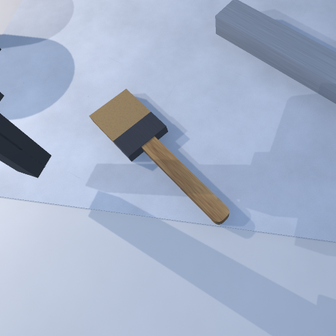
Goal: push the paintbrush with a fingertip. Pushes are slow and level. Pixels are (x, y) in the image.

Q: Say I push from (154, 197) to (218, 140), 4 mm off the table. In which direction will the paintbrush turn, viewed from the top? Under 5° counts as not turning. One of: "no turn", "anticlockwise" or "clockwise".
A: anticlockwise
